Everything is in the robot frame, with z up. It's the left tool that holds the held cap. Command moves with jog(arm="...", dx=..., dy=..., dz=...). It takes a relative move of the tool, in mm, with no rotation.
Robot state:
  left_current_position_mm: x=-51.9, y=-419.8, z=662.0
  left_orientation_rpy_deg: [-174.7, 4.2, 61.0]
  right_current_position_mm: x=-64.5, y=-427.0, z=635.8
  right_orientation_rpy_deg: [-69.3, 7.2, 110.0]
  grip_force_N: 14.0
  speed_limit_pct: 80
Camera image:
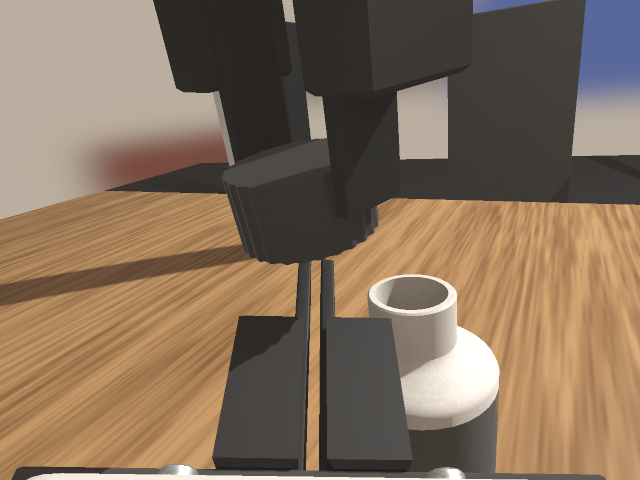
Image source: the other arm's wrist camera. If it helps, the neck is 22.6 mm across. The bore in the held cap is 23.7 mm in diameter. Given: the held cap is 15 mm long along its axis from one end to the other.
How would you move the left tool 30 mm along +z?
jog(arm="left", dx=0.0, dy=0.0, dz=30.0)
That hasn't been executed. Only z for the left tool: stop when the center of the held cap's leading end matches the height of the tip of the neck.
jog(arm="left", dx=0.0, dy=0.0, dz=-24.8)
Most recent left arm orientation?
[-174.7, 4.2, 61.0]
